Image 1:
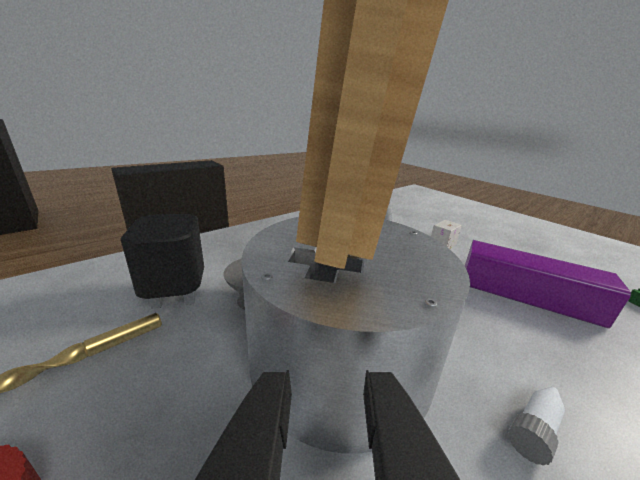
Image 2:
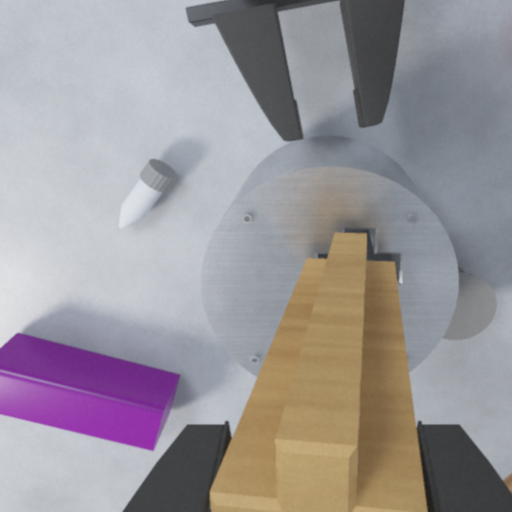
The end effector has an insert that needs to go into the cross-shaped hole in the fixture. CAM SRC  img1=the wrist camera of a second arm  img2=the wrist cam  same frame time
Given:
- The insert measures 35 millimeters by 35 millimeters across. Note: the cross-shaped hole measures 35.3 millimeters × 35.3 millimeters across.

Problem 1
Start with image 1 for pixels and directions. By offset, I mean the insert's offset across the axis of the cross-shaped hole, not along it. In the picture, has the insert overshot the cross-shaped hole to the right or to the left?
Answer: It has overshot to the right.
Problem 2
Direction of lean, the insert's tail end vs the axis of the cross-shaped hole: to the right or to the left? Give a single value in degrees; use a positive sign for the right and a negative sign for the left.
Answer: 5.4
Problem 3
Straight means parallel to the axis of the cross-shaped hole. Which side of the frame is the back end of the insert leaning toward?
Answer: Right
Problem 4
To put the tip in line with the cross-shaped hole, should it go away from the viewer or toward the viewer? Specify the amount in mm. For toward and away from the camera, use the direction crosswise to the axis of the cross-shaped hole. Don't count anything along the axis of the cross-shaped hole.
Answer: Away, 3.1 mm
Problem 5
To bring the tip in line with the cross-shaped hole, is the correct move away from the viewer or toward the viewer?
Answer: Away
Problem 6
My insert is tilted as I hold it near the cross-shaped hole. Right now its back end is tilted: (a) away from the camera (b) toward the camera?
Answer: b
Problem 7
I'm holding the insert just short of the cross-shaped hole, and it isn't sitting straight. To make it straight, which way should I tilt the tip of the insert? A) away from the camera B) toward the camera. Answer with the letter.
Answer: B
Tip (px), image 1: [335, 245]
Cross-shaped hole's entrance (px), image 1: [326, 259]
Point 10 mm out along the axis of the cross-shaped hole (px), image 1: [327, 241]
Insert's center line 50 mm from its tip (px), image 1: [358, 135]
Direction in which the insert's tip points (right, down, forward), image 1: [-0.15, 0.85, 0.51]
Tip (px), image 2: [350, 273]
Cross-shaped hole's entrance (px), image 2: [359, 268]
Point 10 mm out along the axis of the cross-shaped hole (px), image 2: [360, 279]
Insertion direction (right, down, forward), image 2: [0.00, -0.30, 0.95]
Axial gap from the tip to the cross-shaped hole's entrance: 9.7 mm
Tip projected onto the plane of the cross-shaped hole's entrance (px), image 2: [348, 263]
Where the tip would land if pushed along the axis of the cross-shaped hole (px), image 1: [334, 263]
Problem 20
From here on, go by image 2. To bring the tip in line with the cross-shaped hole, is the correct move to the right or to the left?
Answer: Right
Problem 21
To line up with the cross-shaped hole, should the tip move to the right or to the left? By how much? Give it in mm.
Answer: Right, 4.0 mm
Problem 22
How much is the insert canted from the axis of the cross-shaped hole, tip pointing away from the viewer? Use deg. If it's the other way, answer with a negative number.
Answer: 6.0
